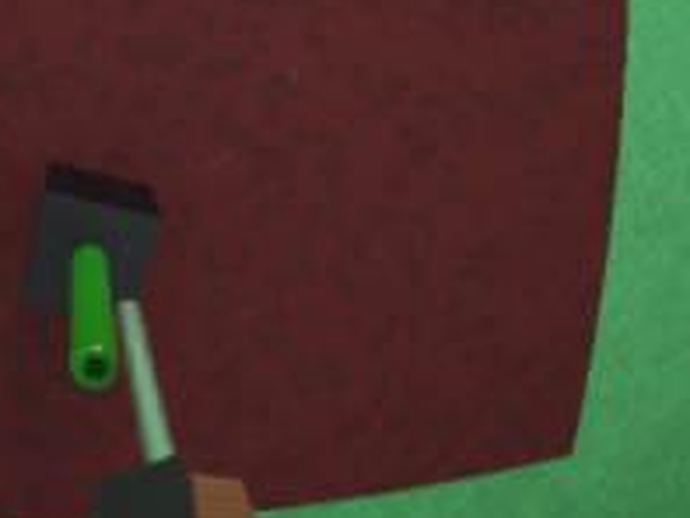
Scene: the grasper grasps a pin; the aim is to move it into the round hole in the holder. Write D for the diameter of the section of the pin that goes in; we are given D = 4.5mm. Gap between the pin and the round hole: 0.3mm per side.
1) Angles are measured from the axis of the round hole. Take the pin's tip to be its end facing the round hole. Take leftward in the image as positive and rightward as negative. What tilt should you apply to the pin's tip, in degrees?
-2°
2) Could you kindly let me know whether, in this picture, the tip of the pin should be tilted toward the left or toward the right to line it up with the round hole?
The tip should be tilted toward the right.
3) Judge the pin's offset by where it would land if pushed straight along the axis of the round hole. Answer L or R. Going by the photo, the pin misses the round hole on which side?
R
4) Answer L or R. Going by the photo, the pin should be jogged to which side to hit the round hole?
L
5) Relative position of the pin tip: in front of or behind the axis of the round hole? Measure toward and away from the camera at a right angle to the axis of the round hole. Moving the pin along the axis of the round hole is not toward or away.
in front
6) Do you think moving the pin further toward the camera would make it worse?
Yes
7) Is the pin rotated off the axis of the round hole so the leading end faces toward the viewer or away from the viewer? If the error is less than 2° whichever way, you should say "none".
toward
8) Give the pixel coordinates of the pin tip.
[128, 309]
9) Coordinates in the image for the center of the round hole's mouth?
[94, 368]
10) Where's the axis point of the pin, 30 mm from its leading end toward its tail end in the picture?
[150, 415]
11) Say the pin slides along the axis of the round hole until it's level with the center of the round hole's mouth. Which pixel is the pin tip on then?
[126, 301]
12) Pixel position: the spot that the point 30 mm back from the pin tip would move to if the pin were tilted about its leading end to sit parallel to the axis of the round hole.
[141, 386]
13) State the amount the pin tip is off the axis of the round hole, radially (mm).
15.5 mm
